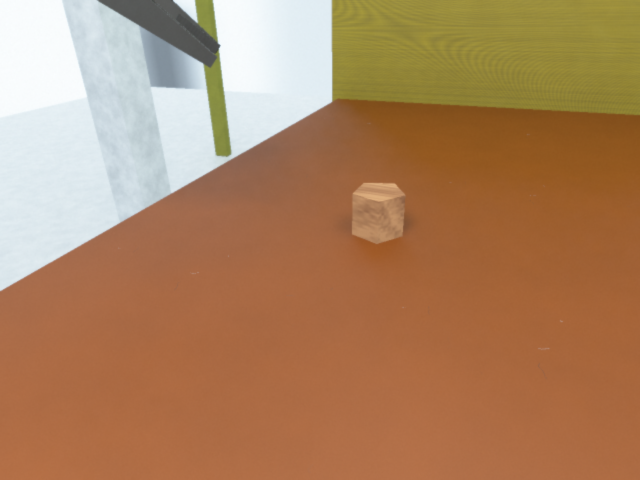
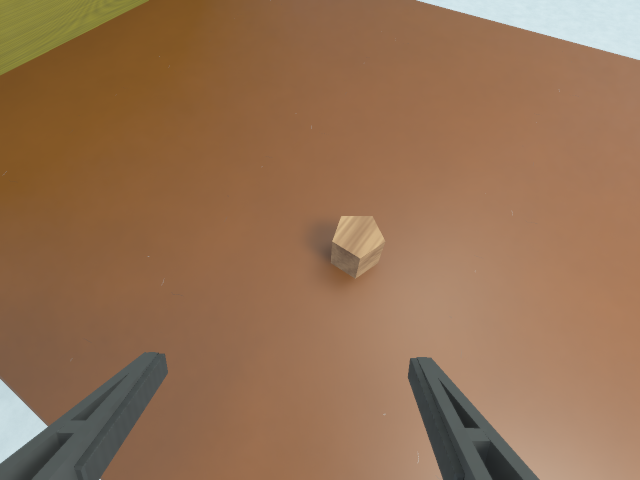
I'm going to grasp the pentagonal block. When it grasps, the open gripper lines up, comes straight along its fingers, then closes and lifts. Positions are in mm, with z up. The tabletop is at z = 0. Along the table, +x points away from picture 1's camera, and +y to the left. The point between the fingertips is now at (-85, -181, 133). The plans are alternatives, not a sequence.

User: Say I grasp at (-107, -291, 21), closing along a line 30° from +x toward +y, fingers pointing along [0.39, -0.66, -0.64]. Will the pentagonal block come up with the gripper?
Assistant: Yes.

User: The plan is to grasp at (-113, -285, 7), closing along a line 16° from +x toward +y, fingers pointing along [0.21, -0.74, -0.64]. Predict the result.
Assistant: It slips out as the fingers close.

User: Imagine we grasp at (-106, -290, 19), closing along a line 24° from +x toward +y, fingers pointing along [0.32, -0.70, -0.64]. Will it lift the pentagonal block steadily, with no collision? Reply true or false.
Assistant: true
